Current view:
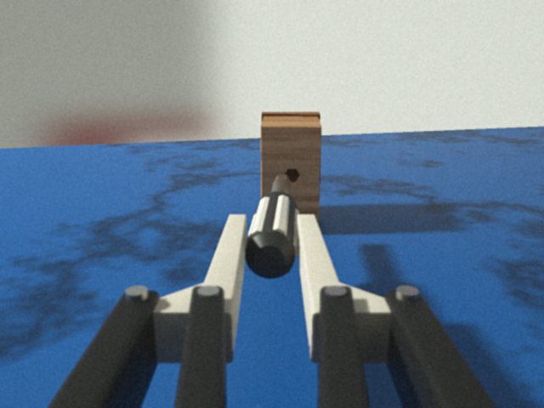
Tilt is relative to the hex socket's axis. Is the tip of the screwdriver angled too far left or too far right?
Too far right
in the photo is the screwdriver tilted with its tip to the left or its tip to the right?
right
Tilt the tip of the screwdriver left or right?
Left
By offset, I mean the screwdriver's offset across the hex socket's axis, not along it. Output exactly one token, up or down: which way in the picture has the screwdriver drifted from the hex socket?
up
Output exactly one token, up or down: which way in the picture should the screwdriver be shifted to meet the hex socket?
down
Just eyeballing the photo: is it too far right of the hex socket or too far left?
It's too far left.
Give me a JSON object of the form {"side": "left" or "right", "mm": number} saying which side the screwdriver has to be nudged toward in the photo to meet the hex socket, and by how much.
{"side": "right", "mm": 4.5}
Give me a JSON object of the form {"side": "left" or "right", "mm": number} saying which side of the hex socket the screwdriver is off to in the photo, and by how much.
{"side": "left", "mm": 4.5}
